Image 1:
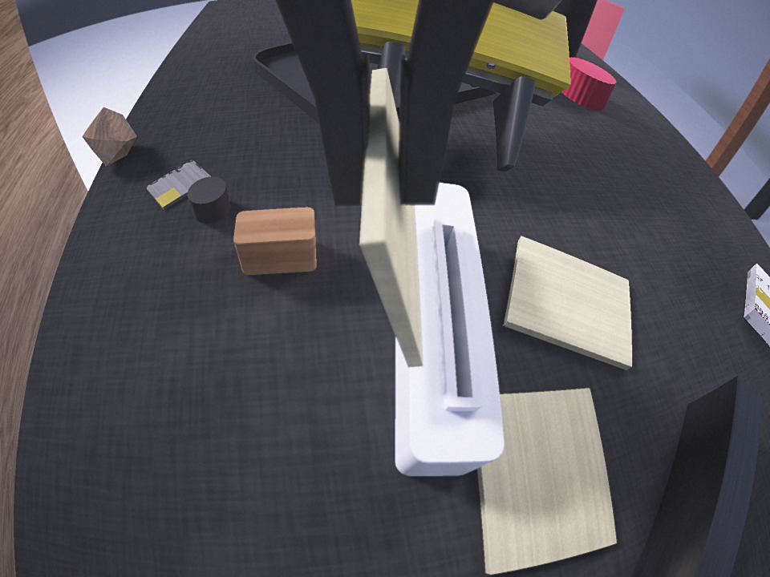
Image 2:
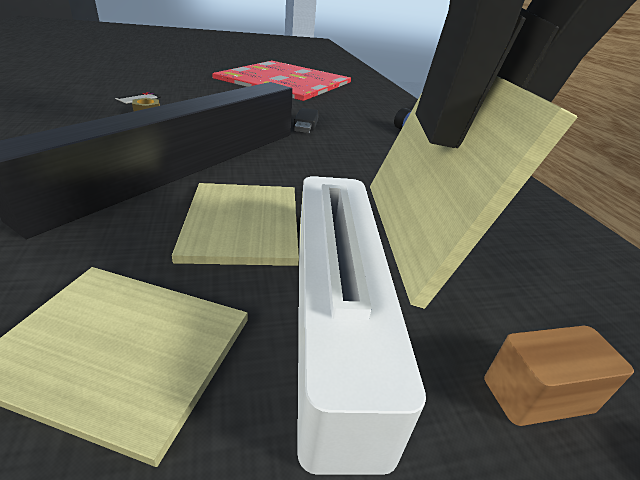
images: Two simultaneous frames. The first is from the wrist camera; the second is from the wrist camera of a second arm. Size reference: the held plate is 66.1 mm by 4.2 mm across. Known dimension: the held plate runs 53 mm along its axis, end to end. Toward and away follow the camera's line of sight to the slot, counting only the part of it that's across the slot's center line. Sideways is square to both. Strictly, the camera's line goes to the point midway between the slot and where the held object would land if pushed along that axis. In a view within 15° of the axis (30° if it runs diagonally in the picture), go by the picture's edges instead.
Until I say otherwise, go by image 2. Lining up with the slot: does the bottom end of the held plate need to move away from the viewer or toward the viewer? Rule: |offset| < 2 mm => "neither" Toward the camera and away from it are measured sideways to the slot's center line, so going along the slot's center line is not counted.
Away
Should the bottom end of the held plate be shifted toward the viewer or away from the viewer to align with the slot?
Away
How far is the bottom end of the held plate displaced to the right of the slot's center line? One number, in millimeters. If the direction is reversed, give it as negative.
17
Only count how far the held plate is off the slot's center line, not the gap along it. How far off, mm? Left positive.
-17 mm
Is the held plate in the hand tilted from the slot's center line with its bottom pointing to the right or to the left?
Left
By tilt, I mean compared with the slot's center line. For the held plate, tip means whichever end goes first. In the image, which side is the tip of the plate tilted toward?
Left
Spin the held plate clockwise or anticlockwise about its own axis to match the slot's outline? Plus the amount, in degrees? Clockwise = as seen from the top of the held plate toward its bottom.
0°
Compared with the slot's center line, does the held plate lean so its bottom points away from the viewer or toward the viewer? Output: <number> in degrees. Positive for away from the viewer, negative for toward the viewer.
-5
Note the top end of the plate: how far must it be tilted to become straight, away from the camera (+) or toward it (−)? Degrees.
-5°
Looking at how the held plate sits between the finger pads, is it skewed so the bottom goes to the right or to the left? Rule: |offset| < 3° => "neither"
Left
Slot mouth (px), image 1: [456, 299]
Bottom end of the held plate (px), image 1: [412, 270]
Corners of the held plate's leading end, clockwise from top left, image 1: [403, 199], [414, 198], [423, 366], [408, 368]
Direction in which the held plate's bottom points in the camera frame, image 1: [0.20, 0.55, 0.82]
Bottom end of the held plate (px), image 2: [391, 235]
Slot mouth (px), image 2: [341, 232]
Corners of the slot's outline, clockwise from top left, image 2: [328, 187], [340, 188], [360, 301], [343, 301]
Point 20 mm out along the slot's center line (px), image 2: [349, 180]
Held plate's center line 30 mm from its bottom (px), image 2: [442, 154]
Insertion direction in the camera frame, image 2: [-0.09, 0.81, 0.57]
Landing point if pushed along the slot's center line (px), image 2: [388, 246]
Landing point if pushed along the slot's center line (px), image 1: [409, 279]
